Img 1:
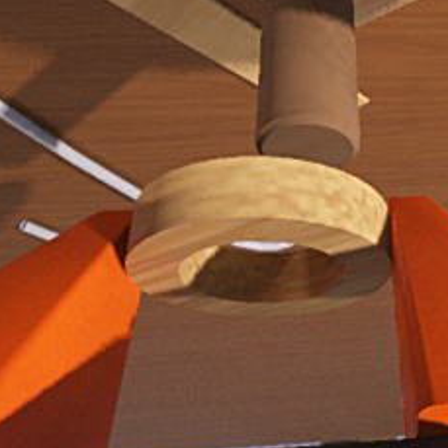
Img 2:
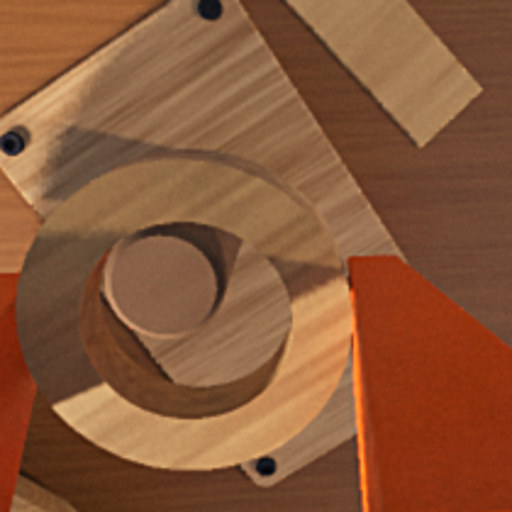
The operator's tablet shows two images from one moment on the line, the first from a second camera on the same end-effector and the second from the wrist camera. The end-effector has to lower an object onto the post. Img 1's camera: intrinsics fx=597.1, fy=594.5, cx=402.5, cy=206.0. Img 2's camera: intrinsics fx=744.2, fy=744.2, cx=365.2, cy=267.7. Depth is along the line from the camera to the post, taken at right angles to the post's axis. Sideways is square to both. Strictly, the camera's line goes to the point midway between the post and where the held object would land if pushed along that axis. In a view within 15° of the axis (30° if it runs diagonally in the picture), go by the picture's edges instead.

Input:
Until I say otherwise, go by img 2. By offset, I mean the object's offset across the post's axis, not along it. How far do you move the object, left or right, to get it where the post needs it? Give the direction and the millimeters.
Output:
4.6 mm left

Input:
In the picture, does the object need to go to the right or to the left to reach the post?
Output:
It needs to go to the left.
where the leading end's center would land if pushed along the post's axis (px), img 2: (209, 271)
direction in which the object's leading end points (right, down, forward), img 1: [-0.07, -0.88, 0.47]
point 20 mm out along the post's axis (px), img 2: (130, 342)
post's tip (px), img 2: (163, 286)
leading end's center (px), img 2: (198, 298)

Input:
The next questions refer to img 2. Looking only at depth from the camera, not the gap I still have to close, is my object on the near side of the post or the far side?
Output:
It's on the near side.
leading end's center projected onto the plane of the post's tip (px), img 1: (269, 158)
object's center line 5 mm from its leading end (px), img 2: (192, 313)
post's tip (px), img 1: (308, 151)
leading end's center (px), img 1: (266, 221)
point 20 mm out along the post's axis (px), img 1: (308, 268)
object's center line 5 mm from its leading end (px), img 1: (265, 252)
